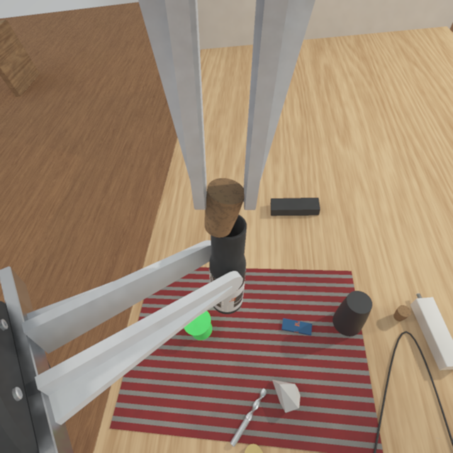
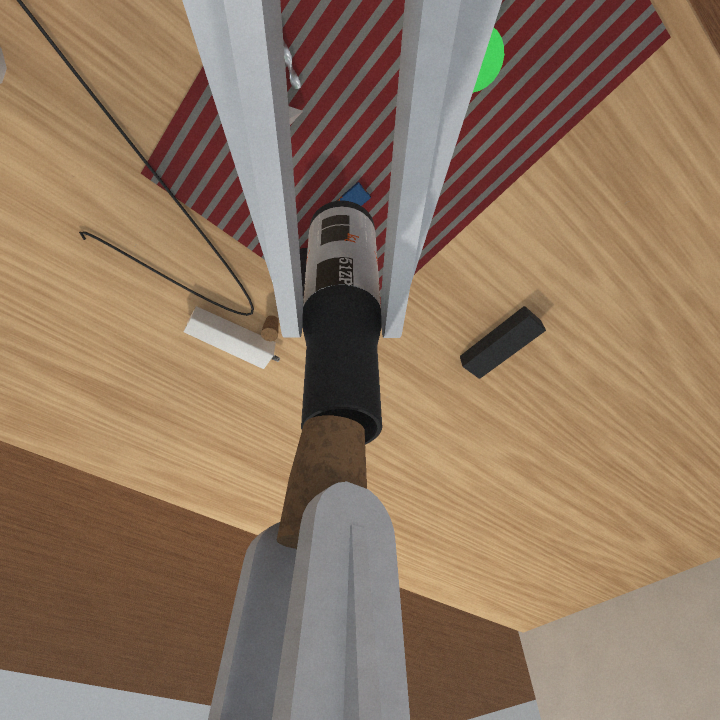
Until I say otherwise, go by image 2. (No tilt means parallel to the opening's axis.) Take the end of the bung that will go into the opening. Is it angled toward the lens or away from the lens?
Toward the lens
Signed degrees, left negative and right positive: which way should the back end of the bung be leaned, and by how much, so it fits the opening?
+5°
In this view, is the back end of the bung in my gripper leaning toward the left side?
Yes
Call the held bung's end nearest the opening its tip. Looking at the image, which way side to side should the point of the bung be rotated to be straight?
Left
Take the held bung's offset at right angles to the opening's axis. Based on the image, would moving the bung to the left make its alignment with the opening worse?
Yes
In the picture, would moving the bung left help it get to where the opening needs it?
No
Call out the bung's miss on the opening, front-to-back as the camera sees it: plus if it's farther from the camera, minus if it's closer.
-8 mm
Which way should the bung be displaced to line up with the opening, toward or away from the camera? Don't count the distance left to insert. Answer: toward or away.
away
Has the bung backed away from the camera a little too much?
No
